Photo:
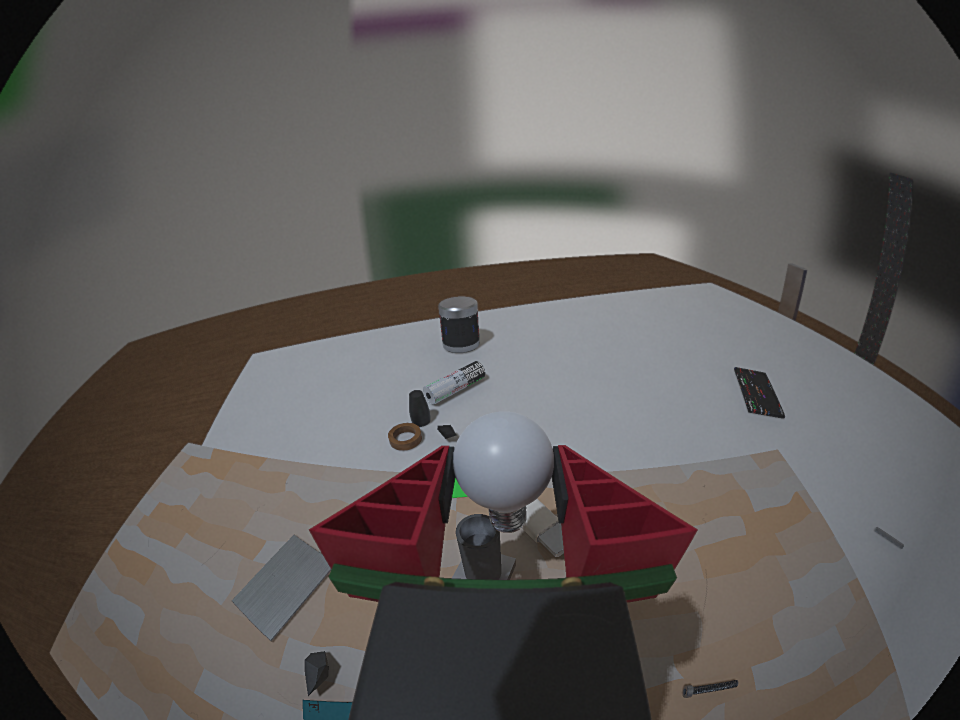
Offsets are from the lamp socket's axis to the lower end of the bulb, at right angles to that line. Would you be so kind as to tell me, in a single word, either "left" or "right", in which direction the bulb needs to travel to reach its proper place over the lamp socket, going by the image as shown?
left

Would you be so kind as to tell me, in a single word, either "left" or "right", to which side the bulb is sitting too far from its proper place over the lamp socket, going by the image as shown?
right

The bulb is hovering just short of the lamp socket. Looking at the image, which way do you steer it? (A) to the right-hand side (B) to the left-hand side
B

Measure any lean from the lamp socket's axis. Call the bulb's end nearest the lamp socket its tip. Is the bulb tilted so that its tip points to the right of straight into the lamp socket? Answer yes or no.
yes

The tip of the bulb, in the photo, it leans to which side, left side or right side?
right

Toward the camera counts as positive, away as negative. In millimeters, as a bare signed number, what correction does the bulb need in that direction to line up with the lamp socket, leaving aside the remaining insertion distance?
-4

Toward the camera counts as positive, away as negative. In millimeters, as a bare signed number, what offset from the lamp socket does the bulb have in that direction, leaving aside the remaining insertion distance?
4
